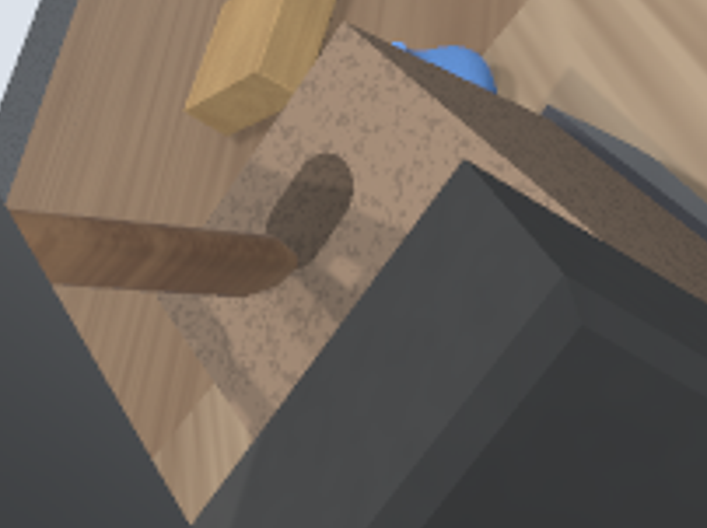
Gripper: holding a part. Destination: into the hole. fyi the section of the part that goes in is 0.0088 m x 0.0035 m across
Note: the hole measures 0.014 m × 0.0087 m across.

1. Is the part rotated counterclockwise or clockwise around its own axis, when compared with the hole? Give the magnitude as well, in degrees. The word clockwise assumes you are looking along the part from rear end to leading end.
17 degrees clockwise
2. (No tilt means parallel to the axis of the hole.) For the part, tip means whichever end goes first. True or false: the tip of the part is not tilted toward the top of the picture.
False
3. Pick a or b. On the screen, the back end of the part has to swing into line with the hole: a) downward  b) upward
b
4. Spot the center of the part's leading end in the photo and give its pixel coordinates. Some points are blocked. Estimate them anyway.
(282, 268)
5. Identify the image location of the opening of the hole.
(308, 211)
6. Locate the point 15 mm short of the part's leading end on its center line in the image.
(177, 260)
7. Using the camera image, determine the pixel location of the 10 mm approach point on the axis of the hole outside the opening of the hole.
(243, 187)
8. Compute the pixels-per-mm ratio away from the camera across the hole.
6.9
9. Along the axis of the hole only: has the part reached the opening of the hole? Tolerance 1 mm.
Yes
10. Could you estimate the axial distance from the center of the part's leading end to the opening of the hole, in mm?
1
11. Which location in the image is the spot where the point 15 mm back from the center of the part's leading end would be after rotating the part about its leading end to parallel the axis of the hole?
(182, 235)
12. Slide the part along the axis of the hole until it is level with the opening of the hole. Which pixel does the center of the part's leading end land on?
(285, 270)
